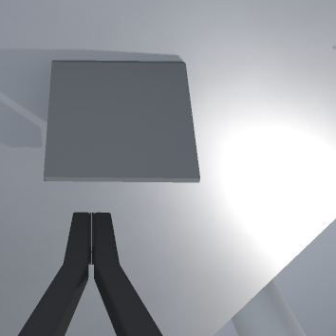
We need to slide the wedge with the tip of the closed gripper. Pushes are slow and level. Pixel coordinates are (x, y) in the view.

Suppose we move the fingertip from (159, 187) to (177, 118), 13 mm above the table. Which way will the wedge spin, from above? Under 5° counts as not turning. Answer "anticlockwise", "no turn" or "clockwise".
anticlockwise
